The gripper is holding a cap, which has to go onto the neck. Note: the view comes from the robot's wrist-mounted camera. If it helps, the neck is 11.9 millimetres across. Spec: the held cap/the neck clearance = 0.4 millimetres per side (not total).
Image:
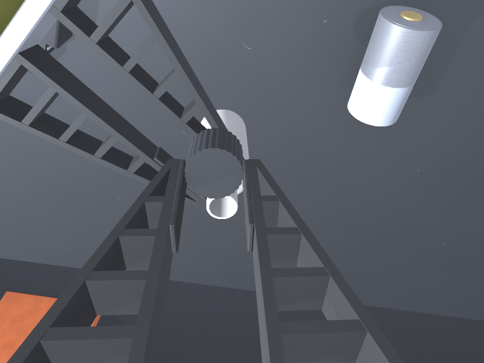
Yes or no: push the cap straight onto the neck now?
No. Tilt the cap's back end 3 degrees away from the viewer, pivoting on its leading end. Move the cap 2.5 mm to the right and 25.6 mm away from the viewer. Then guide it straight on.
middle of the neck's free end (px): (222,207)
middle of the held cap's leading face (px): (216,152)
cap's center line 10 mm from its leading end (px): (214,167)
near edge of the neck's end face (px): (222,194)
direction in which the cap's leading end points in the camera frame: [-0.03, -0.52, 0.86]
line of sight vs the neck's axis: 38 degrees
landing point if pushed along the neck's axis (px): (216,147)
